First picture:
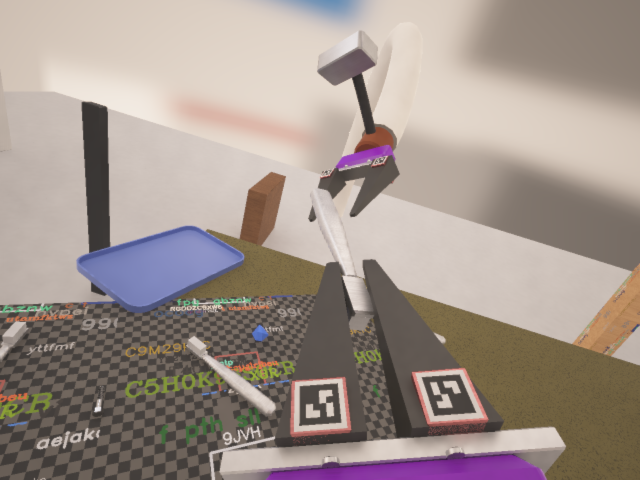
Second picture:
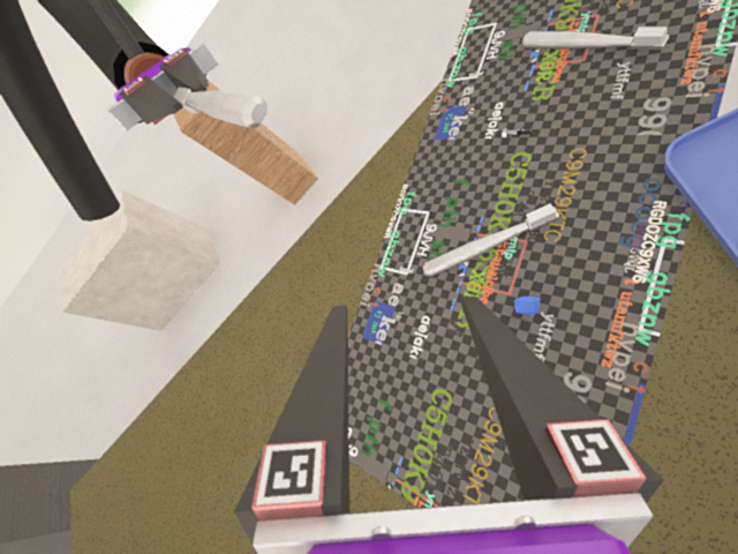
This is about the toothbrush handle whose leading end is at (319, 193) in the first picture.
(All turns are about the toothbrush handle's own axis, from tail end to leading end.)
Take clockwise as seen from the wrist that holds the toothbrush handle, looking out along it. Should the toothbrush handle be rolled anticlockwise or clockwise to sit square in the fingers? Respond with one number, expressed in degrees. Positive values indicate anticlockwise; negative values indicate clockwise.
19
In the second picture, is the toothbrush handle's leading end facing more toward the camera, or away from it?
Toward
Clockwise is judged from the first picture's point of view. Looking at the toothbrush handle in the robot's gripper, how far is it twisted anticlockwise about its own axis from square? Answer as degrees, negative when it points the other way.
-19
